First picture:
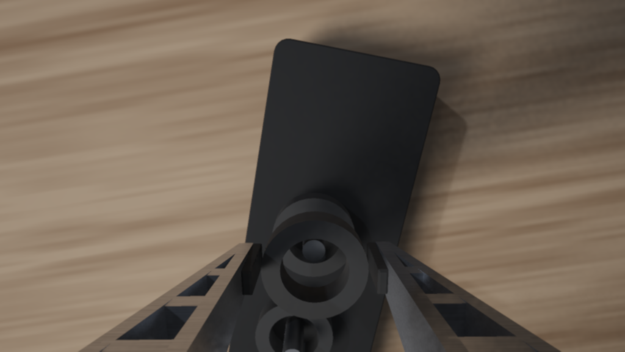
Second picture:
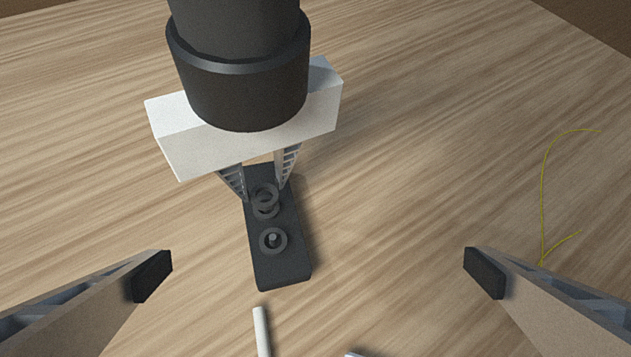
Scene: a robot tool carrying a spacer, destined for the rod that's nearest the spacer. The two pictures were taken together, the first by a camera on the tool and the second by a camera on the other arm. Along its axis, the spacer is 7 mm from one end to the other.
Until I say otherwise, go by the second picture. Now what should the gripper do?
It's lined up and straight, so guide it straight on.
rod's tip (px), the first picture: x=313, y=250
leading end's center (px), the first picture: x=314, y=258
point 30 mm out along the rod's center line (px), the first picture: x=314, y=316
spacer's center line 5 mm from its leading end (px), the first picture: x=314, y=267
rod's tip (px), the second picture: x=265, y=202
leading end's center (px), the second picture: x=264, y=198
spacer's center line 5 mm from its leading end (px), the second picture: x=264, y=195
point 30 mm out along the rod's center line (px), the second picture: x=263, y=186
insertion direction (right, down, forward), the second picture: [-0.07, 0.53, 0.84]
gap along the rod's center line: 6.5 mm
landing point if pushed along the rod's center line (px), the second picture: x=265, y=201
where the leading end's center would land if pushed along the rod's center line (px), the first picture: x=314, y=247
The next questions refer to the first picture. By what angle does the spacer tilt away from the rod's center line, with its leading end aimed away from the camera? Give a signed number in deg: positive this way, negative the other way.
0
